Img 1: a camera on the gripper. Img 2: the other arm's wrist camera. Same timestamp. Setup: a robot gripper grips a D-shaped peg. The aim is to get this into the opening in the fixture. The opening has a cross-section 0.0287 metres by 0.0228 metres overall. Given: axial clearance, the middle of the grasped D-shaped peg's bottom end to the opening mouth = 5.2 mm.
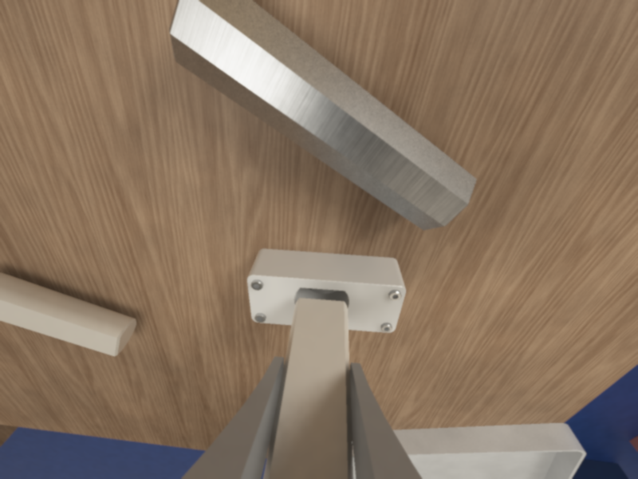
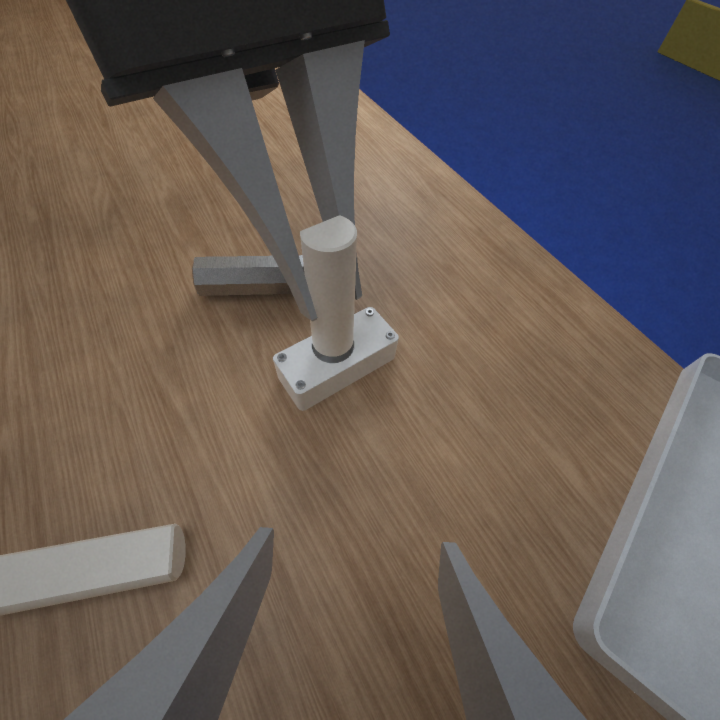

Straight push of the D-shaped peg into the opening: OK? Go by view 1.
Yes. It's lined up and straight, so guide it straight in.
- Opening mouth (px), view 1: (321, 301)
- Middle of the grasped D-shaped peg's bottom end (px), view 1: (321, 308)
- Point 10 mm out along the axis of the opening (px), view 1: (320, 316)
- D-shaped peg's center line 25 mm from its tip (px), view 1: (318, 351)
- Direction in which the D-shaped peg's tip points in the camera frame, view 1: [0.06, -0.53, 0.85]
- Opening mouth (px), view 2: (332, 345)
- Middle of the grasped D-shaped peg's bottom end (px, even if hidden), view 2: (332, 340)
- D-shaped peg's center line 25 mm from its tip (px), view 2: (331, 317)
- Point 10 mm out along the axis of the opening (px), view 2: (332, 336)
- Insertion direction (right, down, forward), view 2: [-0.04, 0.54, 0.84]
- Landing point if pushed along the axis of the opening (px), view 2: (333, 344)
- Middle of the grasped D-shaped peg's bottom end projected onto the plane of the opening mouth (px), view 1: (321, 301)
